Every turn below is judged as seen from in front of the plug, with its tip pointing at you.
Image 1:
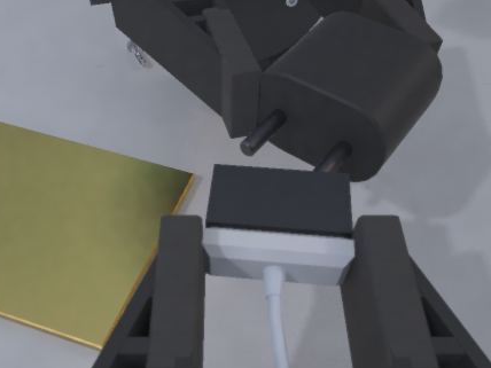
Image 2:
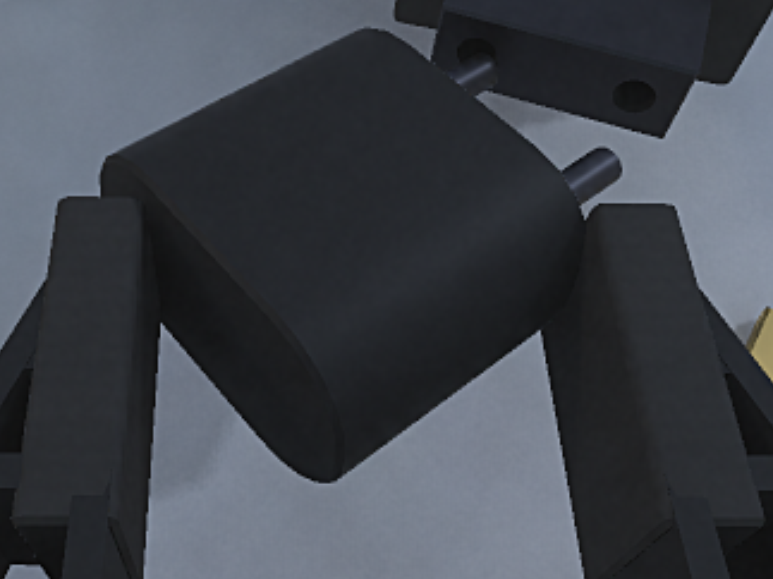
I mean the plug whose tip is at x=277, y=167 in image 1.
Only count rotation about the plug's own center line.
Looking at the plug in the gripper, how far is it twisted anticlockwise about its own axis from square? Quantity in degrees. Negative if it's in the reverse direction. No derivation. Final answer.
1.8
